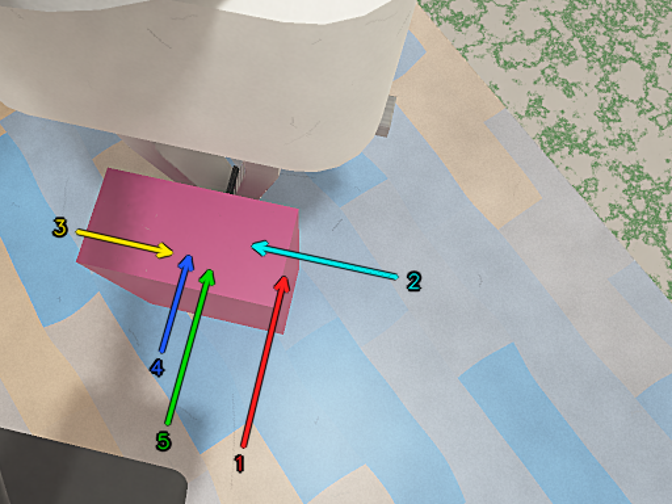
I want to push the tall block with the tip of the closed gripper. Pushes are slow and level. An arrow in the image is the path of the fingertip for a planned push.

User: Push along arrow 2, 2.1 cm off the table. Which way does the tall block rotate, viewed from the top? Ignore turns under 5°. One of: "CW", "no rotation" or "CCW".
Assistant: CCW
